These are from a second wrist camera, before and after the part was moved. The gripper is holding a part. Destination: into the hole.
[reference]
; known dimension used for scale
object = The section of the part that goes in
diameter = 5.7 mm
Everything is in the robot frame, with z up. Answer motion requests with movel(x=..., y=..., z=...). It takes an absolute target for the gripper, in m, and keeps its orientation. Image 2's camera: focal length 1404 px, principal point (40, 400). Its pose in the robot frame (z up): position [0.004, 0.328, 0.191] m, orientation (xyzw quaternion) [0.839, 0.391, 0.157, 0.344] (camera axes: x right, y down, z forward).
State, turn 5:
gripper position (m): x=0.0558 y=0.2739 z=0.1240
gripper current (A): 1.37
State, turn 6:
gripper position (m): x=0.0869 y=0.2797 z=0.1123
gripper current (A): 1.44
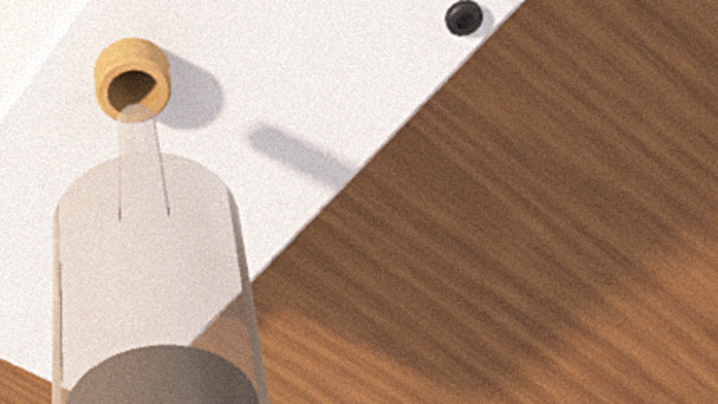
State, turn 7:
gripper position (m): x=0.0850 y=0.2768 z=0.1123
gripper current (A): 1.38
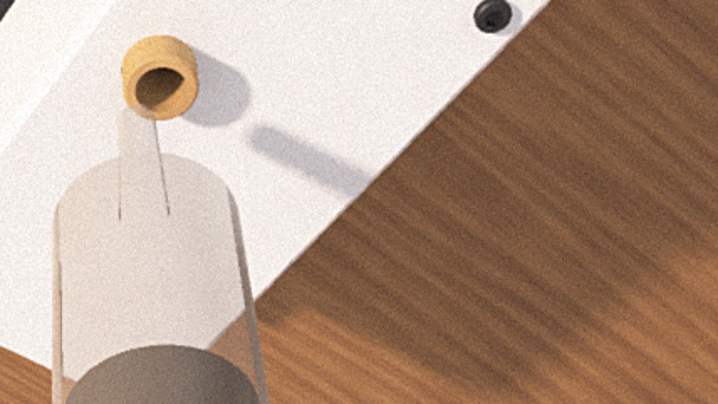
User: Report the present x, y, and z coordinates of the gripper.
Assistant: x=0.0850 y=0.2768 z=0.1123
